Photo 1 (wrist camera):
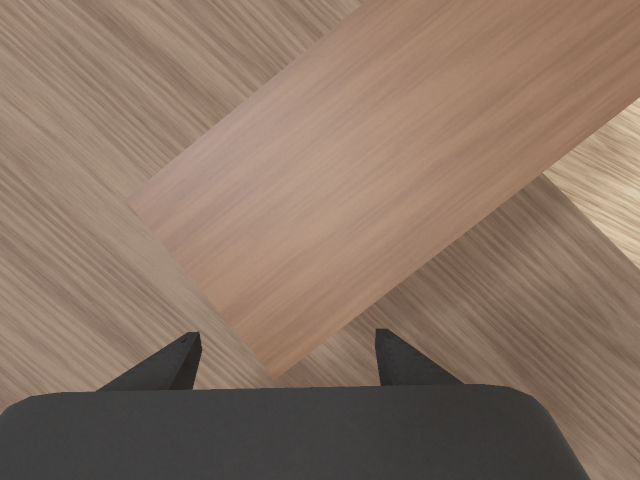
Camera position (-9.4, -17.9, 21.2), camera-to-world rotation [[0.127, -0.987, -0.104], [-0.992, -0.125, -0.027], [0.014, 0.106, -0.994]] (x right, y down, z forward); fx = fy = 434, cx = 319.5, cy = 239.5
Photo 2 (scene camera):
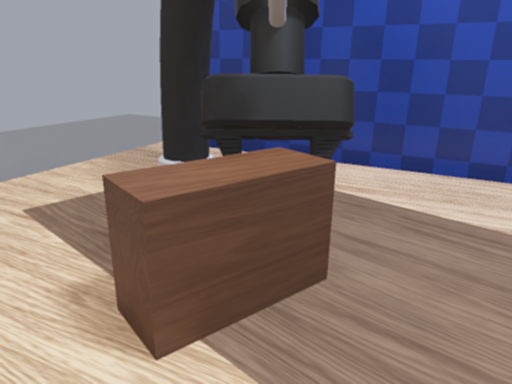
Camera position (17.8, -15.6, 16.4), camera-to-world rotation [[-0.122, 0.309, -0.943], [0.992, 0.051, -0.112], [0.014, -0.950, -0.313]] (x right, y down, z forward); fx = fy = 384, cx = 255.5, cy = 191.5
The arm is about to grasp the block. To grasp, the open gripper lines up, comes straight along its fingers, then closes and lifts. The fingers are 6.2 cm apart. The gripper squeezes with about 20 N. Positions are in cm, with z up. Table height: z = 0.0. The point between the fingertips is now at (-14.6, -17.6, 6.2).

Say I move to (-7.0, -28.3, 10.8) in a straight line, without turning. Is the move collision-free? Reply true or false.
false
